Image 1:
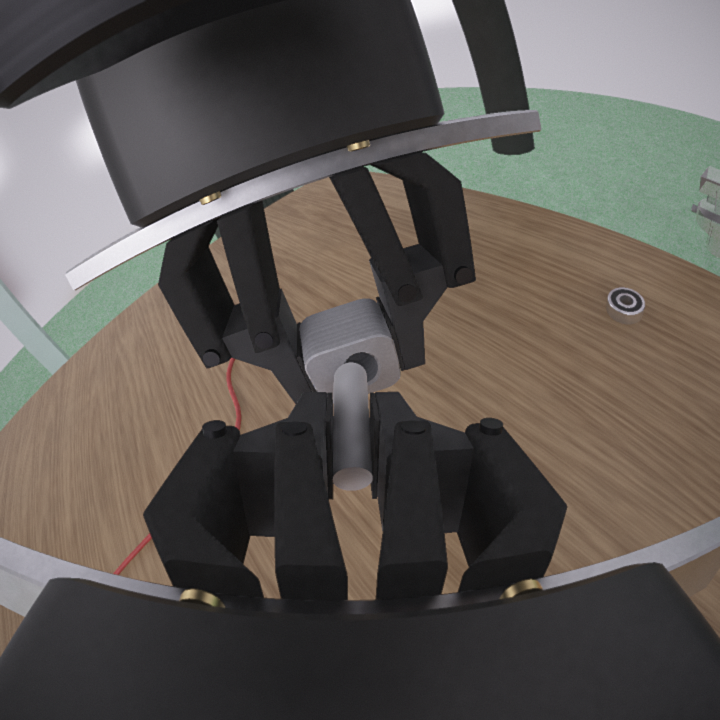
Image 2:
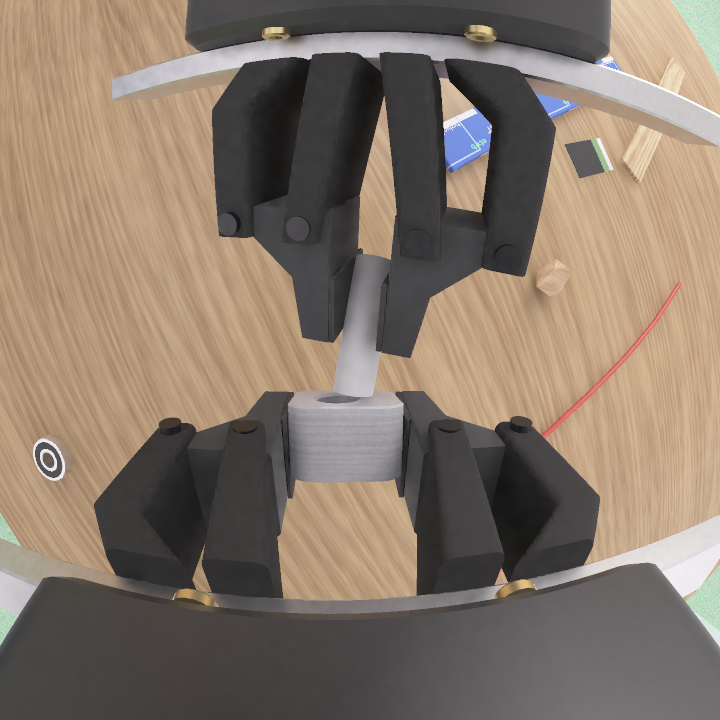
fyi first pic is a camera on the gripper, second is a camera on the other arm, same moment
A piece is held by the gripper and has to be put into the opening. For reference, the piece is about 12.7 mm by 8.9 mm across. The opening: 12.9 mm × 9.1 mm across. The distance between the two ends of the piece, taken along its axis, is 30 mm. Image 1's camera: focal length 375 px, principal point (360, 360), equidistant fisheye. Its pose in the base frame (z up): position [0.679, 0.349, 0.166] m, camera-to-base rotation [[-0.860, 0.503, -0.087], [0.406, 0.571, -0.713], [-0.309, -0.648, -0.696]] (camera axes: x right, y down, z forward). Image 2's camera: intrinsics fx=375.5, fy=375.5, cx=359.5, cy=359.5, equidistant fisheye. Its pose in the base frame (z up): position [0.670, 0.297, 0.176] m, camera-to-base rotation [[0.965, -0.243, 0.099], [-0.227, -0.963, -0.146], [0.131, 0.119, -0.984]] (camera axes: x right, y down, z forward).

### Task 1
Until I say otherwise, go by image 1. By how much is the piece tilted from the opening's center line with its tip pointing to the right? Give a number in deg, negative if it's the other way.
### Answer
10
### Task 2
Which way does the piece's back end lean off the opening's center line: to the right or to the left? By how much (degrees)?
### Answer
left, 10°
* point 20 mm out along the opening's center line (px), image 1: (379, 430)
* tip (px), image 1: (350, 378)
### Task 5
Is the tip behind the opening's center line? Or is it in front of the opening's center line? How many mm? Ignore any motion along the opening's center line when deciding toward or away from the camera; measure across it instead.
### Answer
behind, 0.4 mm
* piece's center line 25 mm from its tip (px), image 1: (352, 460)
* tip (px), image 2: (353, 391)
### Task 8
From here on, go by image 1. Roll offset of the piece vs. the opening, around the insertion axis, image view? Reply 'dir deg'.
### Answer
cw 18
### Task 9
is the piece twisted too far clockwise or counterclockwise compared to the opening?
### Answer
clockwise
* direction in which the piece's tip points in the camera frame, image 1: [-0.03, -0.73, 0.68]
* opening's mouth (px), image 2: (336, 397)
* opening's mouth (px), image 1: (362, 370)
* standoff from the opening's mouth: 1.3 mm
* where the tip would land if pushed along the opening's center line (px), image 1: (349, 374)
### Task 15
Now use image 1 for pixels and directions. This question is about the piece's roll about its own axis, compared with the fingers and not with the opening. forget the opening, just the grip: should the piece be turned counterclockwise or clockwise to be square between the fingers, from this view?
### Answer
counterclockwise
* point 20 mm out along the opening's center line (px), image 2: (337, 308)
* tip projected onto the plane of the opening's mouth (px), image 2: (353, 397)
